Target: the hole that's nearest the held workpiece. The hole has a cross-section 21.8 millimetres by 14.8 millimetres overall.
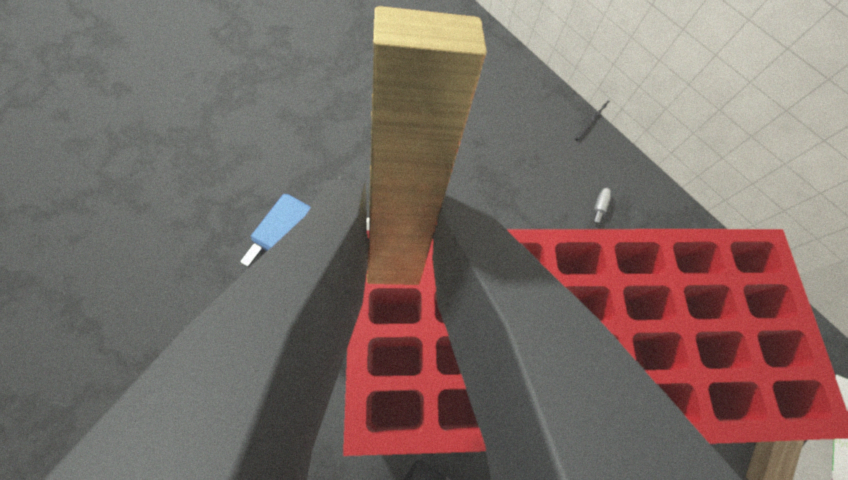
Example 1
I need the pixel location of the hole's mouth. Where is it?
(395, 305)
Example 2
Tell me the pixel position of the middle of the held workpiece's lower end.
(393, 271)
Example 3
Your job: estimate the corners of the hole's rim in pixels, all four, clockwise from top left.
(368, 288), (421, 287), (422, 323), (367, 324)
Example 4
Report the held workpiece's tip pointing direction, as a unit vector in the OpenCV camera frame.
[-0.13, 0.51, 0.85]
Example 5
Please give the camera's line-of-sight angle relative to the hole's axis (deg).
12°
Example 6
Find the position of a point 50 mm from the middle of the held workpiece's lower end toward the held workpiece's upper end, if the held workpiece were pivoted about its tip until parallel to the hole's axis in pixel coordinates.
(390, 198)
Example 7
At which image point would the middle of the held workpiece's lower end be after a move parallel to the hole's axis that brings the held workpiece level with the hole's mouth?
(395, 302)
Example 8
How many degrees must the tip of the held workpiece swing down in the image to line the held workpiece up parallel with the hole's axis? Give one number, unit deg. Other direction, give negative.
-10
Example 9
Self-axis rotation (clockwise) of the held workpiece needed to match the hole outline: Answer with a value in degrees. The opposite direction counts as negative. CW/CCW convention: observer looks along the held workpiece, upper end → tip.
0
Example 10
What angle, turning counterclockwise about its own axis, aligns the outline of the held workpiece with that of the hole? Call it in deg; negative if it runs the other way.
0
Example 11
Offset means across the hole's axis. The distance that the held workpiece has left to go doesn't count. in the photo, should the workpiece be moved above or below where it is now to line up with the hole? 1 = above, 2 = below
2
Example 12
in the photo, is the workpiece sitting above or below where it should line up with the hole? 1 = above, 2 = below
1
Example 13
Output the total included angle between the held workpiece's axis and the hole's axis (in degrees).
11°
